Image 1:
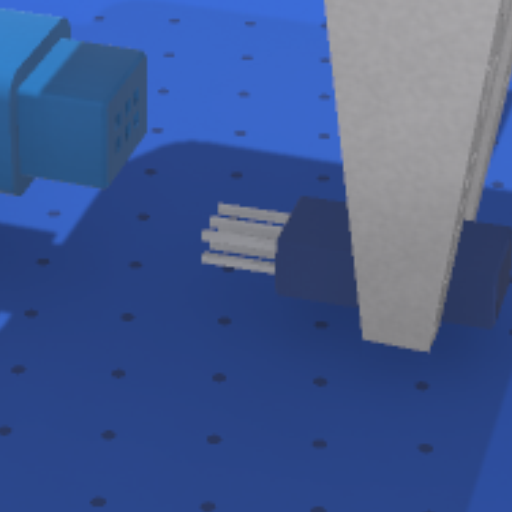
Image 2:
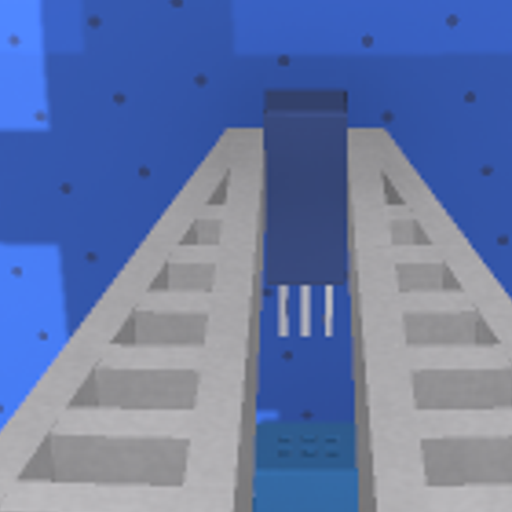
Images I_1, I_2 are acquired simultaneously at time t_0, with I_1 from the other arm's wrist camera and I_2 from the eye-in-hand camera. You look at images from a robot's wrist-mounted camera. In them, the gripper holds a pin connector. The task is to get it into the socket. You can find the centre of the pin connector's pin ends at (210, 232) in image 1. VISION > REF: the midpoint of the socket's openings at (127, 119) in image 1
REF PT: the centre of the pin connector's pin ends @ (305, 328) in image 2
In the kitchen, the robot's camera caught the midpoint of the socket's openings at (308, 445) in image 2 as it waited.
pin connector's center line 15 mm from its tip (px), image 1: (360, 255)
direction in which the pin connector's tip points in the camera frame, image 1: [-0.95, -0.15, 0.27]
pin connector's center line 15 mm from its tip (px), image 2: (305, 215)
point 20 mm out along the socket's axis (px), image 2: (308, 293)
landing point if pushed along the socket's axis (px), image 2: (305, 386)
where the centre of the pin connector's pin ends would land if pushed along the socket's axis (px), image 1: (130, 218)
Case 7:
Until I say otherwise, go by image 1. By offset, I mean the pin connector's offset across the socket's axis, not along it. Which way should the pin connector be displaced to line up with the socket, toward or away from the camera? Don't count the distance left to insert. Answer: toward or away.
toward
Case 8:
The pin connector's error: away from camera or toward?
Away from the camera.
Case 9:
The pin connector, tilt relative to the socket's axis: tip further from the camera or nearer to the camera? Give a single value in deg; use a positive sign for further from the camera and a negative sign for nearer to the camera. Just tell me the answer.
1
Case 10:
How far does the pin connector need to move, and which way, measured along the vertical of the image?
9 mm toward the top
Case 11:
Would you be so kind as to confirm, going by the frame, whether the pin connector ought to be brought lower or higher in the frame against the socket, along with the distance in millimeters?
Higher, 9 mm
